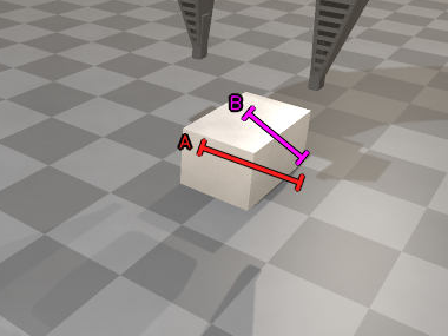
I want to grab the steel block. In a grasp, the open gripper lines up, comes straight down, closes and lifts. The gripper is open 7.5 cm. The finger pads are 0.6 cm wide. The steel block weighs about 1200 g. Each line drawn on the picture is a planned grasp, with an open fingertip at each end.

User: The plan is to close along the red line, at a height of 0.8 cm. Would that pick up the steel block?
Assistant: Yes
